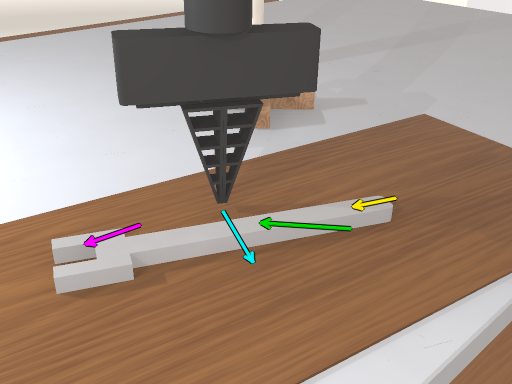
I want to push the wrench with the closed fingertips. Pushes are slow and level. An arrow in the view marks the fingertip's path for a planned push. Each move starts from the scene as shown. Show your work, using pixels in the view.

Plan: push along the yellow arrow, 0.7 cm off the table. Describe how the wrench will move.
Center of mass: [220, 236]
Path: [395, 198] to [353, 206]
Looking along the push, its line passes 0.5 cm right of the center of mass.
The fingertip meets that side 37° from head-on, so it slides along it, and the force ends up near the center of mass.
Answer: It slides along with almost no turn.

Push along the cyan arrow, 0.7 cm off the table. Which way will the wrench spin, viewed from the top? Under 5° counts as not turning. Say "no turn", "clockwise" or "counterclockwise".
Center of mass: [220, 236]
Path: [223, 211] to [252, 261]
Looking along the push, its line passes 1.3 cm left of the center of mass.
Pushing on the left turns it clockwise.
Answer: clockwise
